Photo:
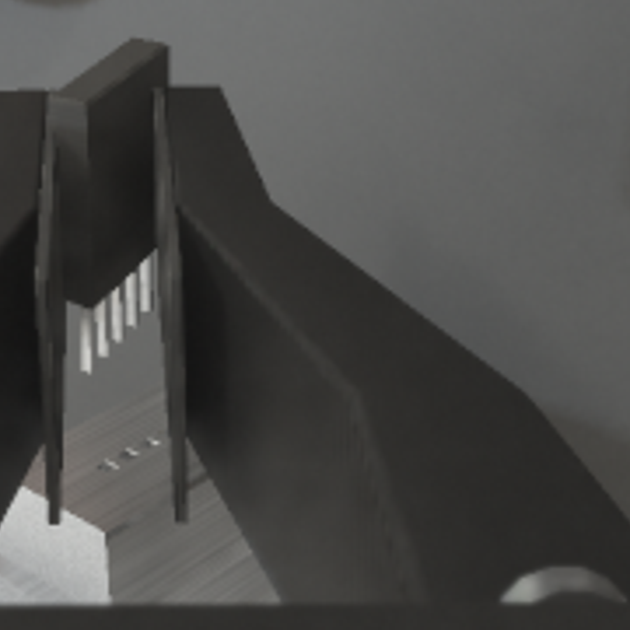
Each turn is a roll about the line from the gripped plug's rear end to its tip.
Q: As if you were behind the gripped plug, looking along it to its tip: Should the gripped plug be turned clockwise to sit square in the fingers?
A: no
